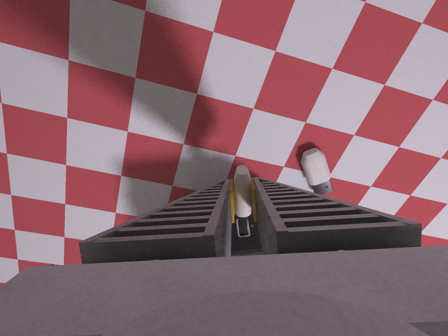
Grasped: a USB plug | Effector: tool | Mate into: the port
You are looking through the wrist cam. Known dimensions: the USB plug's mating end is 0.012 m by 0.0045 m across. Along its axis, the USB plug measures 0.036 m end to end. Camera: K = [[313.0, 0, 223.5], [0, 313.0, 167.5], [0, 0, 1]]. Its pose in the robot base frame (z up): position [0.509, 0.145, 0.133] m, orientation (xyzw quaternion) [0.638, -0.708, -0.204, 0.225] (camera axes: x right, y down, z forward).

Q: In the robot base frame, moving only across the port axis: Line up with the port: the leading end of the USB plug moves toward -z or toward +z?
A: -z

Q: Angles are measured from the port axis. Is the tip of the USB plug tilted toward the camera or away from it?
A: toward

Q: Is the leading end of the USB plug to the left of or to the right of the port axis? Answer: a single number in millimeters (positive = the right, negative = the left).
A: 0.1

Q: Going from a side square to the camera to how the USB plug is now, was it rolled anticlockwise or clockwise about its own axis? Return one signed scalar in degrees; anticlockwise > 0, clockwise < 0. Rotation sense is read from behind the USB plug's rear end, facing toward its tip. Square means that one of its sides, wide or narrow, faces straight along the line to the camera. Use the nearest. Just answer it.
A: 2

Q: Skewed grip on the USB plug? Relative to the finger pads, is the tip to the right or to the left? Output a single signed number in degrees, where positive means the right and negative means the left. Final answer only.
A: -2

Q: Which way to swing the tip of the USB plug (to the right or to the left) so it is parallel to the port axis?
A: Right

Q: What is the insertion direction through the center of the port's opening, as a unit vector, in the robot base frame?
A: [-1.00, 0.00, 0.00]

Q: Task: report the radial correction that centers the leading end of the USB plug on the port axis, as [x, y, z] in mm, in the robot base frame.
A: [0.0, -0.2, -5.3]

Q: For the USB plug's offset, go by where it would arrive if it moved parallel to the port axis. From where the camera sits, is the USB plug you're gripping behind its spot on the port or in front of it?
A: In front

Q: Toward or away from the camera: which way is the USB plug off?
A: Toward the camera

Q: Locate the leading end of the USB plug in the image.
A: (243, 226)

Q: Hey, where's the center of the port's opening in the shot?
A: (243, 227)

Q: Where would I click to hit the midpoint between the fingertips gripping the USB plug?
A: (242, 191)

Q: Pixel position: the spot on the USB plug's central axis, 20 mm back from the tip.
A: (242, 196)

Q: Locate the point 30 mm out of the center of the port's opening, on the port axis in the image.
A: (240, 187)

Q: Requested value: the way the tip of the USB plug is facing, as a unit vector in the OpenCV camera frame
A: [0.04, 0.87, 0.49]

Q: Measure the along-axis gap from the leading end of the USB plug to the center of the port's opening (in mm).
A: 6.3

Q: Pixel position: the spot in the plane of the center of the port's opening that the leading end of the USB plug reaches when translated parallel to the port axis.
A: (243, 234)
